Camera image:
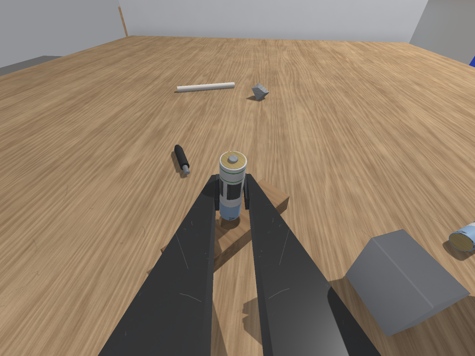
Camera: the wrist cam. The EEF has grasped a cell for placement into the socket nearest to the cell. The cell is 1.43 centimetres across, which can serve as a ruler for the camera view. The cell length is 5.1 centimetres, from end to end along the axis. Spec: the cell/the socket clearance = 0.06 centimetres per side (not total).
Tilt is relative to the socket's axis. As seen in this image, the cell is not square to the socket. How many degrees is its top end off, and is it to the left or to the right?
3 degrees, to the right
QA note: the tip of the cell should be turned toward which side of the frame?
Right
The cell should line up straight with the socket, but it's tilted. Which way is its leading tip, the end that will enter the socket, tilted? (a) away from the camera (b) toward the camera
a
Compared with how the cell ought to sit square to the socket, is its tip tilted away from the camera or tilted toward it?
Away from the camera
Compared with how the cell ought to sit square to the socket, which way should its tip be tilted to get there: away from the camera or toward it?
Toward it
